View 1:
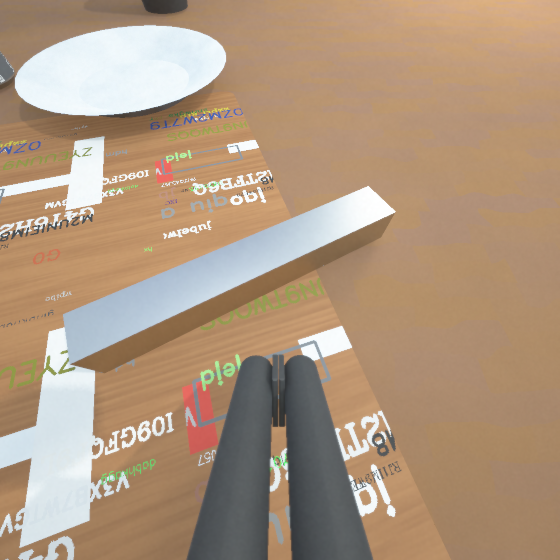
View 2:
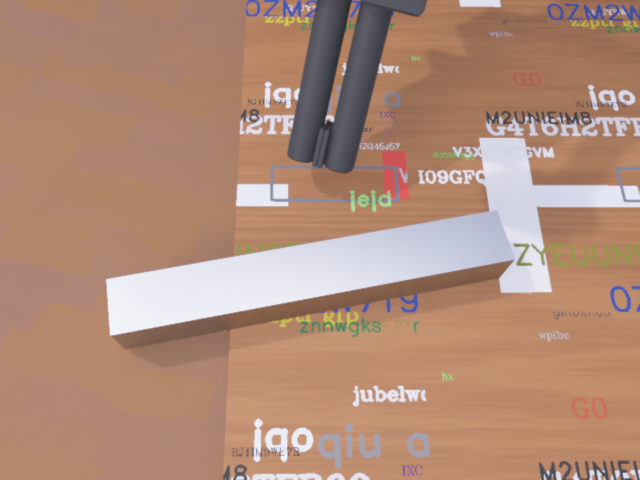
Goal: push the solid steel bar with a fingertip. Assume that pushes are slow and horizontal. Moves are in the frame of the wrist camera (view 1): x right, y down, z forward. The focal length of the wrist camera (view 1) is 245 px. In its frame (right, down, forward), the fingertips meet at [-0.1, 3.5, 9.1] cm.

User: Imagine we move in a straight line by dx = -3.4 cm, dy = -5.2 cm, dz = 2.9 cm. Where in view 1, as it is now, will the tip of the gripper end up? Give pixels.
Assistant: [208, 246]

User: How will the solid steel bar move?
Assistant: It slides, and turns clockwise by about 30° (seen from above).

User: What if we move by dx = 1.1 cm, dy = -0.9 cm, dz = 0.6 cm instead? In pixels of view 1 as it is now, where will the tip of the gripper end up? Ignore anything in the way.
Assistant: [305, 347]

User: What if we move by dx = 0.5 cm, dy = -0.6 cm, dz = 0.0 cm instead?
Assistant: [291, 358]
